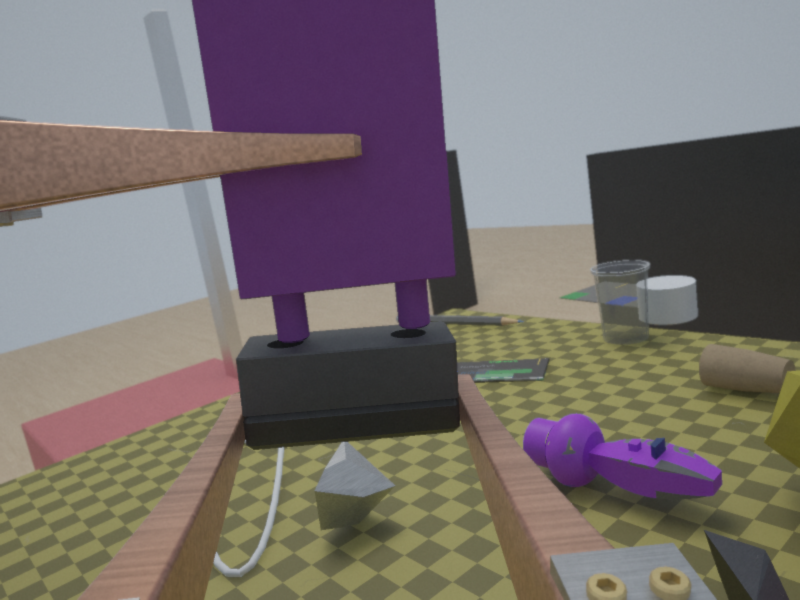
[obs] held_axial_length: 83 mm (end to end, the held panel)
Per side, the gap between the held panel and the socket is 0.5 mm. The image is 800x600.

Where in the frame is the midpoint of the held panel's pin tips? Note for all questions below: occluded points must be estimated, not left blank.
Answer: (354, 331)
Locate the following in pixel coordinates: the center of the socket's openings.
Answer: (347, 338)
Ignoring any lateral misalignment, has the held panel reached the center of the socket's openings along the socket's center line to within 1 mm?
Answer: yes
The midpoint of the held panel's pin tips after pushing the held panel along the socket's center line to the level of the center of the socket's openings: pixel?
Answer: (354, 335)
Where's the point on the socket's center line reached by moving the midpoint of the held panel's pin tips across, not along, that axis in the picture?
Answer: (346, 335)
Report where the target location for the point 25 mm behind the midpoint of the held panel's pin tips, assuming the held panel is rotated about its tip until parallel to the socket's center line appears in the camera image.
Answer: (346, 235)
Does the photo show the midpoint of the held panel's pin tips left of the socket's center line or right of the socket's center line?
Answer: right
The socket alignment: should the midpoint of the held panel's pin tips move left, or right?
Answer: left
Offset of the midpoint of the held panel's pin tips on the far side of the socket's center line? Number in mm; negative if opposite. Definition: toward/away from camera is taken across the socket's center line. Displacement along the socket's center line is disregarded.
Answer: 2.7
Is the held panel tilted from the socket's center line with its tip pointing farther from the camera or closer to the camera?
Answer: farther
